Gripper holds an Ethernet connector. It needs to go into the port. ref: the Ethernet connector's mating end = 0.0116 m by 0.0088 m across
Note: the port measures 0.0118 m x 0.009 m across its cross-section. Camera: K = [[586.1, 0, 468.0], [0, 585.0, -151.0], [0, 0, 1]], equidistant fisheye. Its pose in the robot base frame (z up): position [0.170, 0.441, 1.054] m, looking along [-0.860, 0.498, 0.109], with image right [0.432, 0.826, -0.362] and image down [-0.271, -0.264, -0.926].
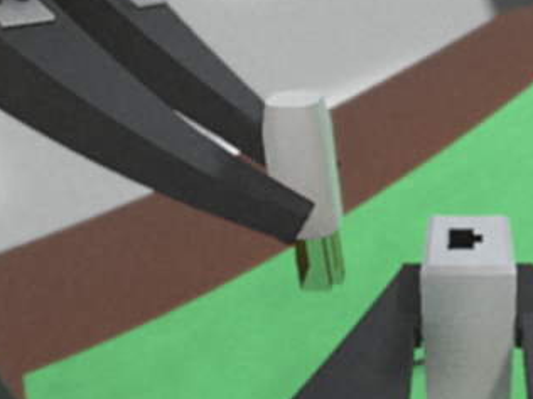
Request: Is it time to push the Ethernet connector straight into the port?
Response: No. Swing the Ethernet connector's rear end 4 degrees right, pivoting on its tip. Turn it 4 degrees clockwise, as seen from its rear end. Shift the Ethernet connector 0.0341 m right and 0.0201 m away from the camera. Then slide it straight in.

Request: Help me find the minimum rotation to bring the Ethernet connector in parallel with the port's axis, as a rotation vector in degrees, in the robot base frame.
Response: [-3, 3, -1]

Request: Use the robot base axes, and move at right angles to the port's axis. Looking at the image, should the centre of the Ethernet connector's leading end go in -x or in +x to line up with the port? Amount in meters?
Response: -x, 0.0085 m

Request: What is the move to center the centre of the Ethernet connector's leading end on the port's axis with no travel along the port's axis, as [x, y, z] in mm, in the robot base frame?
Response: [-8.5, 36.8, -11.7]

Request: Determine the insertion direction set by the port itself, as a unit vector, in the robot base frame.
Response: [-0.15, -0.33, -0.93]
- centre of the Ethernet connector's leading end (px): (320, 278)
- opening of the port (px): (461, 238)
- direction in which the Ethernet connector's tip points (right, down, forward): [0.07, 0.98, -0.16]
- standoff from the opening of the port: 0.0009 m
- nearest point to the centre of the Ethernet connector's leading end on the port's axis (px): (461, 236)
